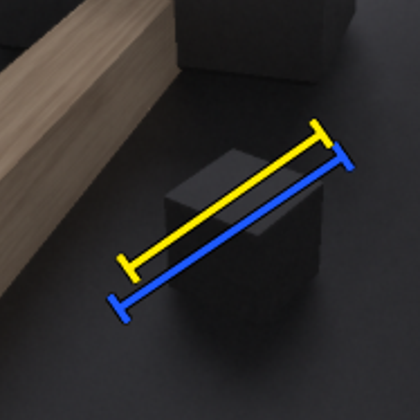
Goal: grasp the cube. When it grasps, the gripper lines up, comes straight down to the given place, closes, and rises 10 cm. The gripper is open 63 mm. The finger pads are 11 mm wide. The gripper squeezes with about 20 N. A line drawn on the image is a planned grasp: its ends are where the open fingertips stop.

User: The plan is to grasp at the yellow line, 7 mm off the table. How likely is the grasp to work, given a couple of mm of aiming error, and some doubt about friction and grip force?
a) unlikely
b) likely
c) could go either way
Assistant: a
